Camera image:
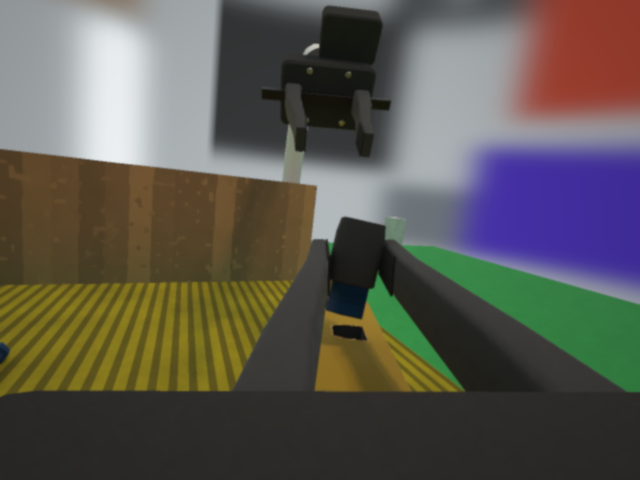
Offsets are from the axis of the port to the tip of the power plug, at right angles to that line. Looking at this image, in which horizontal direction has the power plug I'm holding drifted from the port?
To the left.
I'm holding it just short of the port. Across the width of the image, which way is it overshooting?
To the left.
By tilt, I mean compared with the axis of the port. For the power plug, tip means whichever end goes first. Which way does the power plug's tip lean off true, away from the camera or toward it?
Toward
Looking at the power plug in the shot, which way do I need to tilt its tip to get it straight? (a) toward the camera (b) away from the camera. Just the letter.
b
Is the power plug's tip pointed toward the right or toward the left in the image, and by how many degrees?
Toward the left, 6°
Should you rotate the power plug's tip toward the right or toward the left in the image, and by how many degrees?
Toward the right, 6°
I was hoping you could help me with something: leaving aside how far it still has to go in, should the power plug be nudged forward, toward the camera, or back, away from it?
back
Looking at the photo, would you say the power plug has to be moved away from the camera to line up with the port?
Yes
